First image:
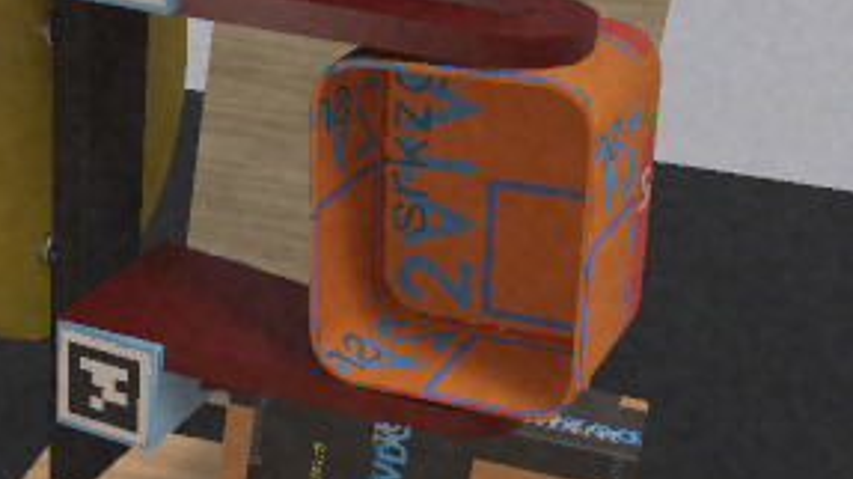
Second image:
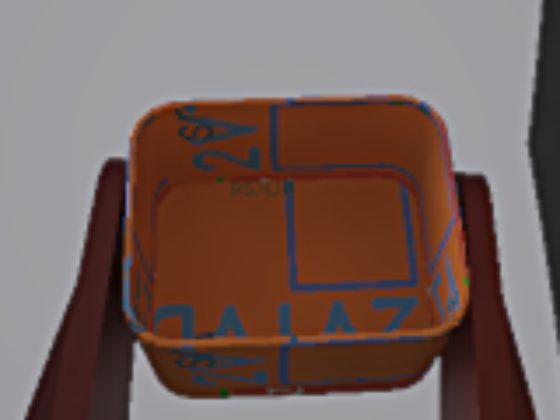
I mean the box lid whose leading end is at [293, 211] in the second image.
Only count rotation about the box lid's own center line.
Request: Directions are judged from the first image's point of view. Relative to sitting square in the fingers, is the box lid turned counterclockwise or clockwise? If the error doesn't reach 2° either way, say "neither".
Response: Counterclockwise

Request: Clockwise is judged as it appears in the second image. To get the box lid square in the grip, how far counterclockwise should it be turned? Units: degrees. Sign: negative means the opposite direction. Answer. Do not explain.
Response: -5

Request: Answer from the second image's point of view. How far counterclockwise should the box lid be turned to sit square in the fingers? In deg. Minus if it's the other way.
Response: -5

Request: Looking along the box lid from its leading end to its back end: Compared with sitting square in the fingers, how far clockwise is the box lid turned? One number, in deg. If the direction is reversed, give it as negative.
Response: -5
